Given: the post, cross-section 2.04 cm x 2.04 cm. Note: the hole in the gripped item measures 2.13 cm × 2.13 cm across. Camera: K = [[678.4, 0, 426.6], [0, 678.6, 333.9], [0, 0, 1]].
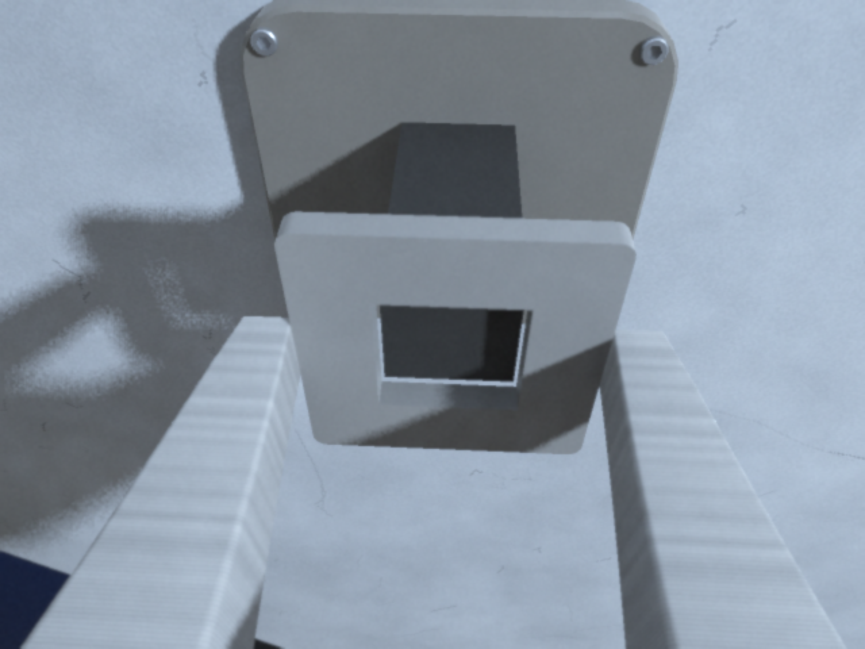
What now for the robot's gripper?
It's lined up and straight, so slide it straight on.
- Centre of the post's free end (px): (450, 334)
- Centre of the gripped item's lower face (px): (450, 337)
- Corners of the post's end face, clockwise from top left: (377, 280), (527, 285), (513, 382), (384, 377)
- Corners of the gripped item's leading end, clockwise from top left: (279, 209), (633, 220), (576, 431), (319, 421)
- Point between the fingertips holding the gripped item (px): (450, 342)
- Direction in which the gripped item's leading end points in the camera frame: [0.05, -0.72, 0.69]
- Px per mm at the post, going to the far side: 4.7
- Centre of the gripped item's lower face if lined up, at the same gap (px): (450, 335)
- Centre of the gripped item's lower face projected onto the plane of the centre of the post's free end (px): (450, 336)
